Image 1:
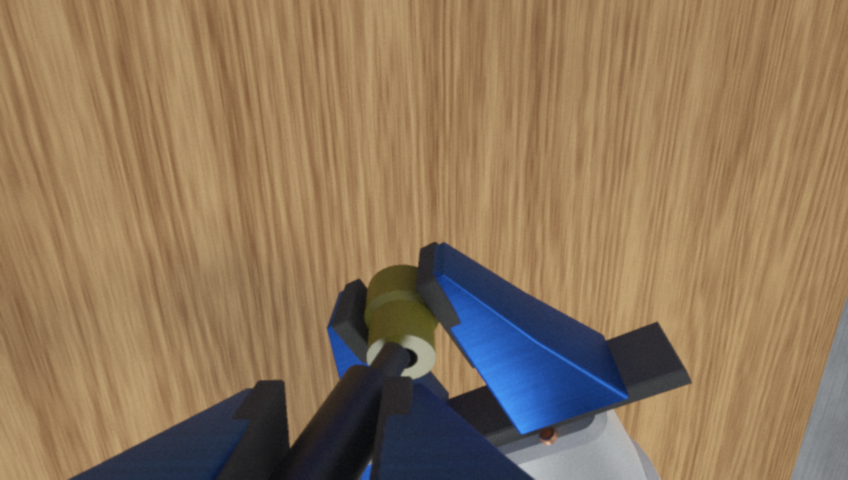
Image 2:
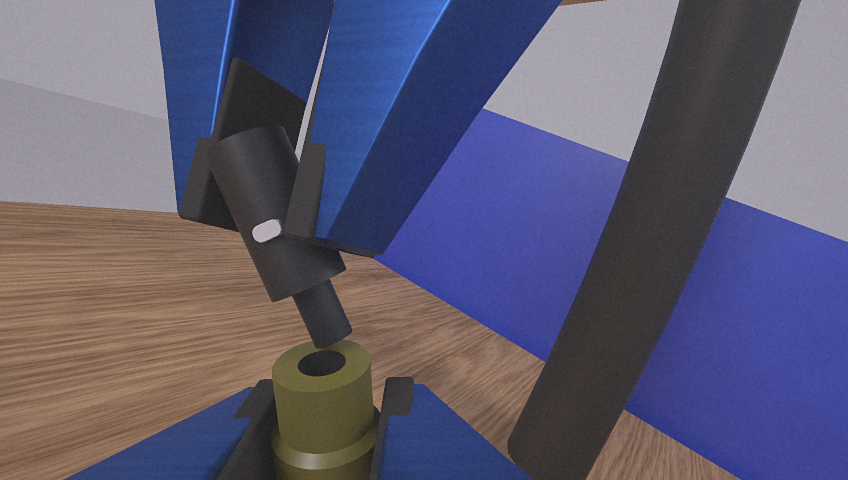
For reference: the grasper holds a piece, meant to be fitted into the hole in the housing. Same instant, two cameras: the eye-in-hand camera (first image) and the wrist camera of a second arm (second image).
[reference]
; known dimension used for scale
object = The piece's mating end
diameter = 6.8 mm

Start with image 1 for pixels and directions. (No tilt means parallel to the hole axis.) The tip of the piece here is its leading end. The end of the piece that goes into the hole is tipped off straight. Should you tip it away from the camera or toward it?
away
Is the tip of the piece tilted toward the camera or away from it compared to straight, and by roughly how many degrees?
Toward the camera, 2°
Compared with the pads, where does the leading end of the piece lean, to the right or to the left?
right
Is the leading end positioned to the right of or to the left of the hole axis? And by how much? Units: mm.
left, 1.0 mm
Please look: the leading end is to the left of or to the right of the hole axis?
left
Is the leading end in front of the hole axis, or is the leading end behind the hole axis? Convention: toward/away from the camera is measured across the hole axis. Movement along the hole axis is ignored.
in front
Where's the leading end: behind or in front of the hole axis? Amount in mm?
in front, 4.2 mm
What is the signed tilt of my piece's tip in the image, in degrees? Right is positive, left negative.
26°
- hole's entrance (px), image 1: (401, 358)
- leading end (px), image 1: (396, 352)
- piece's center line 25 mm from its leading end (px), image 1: (333, 451)
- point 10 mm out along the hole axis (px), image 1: (400, 395)
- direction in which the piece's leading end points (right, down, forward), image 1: [0.42, -0.54, 0.73]
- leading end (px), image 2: (334, 339)
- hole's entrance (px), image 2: (322, 362)
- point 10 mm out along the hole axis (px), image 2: (316, 306)
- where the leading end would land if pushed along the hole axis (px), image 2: (335, 349)
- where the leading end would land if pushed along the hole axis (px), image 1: (397, 345)
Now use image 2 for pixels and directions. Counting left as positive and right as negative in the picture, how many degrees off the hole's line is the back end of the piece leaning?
19°
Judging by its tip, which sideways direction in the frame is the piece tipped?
Right
